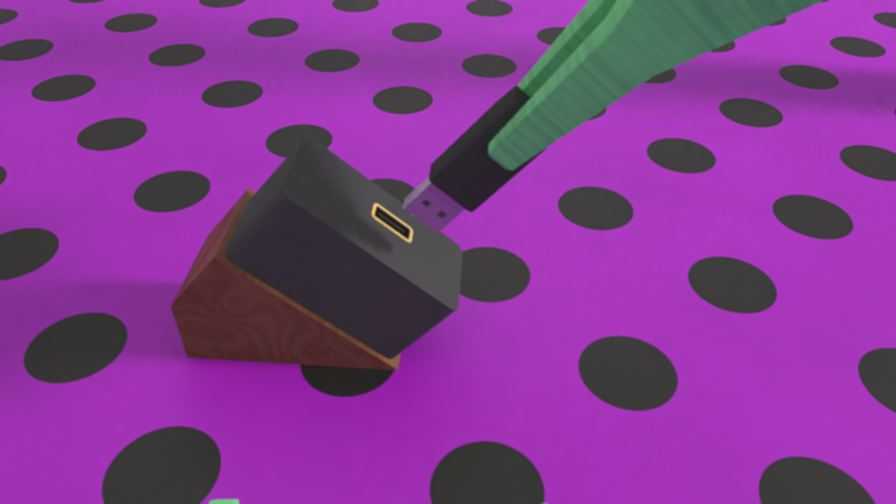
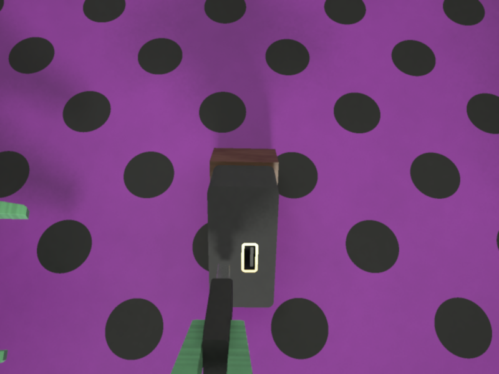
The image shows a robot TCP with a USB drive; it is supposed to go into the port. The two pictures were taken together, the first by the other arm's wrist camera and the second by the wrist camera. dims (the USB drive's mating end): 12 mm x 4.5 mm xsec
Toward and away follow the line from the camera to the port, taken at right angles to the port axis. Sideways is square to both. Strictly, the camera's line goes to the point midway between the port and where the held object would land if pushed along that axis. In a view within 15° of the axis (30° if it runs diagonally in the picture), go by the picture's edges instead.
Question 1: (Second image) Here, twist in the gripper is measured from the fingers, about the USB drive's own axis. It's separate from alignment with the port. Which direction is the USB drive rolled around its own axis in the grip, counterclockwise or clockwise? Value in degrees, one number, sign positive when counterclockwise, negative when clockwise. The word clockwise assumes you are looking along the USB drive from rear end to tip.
0
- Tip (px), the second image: (224, 276)

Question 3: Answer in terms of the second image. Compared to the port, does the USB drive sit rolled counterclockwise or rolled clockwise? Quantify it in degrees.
0°

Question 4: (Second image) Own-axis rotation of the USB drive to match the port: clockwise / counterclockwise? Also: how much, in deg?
0°
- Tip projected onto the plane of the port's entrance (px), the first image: (388, 245)
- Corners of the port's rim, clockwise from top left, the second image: (244, 245), (255, 245), (255, 270), (243, 270)
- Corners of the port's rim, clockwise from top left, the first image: (376, 205), (410, 229), (408, 240), (373, 215)
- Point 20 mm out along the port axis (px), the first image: (438, 180)
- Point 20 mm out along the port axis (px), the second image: (249, 285)
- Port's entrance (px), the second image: (249, 257)
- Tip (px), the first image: (420, 216)
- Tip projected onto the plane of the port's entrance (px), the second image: (226, 257)
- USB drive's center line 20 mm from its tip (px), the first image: (472, 170)
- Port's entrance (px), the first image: (392, 222)
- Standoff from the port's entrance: 13.9 mm
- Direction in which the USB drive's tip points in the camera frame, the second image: [0.00, -0.35, 0.94]
